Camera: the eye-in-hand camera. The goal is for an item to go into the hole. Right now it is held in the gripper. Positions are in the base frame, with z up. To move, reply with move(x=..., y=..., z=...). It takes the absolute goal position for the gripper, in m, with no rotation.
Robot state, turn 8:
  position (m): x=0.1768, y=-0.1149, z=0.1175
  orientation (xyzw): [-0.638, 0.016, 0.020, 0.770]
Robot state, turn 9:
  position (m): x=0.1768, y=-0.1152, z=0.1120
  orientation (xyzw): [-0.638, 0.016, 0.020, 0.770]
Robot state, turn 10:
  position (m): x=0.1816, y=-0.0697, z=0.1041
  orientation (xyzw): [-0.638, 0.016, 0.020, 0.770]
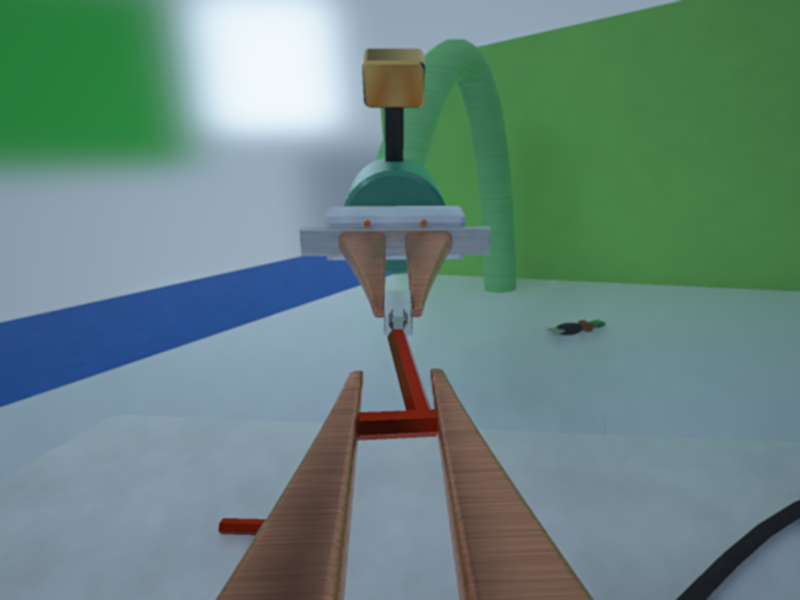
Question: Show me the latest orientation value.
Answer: [-0.638, 0.016, 0.020, 0.770]
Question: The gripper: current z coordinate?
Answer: 0.1041
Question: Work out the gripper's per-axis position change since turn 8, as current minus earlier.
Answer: x=0.0048, y=0.0452, z=-0.0134
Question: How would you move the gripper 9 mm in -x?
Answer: move(x=0.1726, y=-0.0697, z=0.1041)
